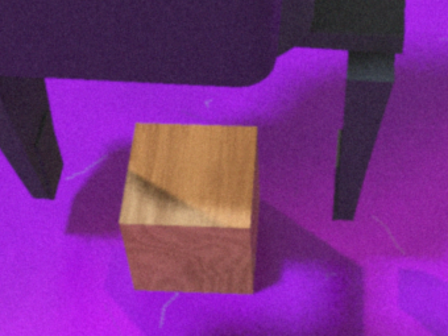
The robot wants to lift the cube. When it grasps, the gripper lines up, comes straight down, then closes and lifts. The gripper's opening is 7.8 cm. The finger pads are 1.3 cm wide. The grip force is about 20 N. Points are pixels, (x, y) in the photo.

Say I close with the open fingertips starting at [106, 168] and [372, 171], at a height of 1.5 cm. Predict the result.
It's held firmly, and lifts cleanly.
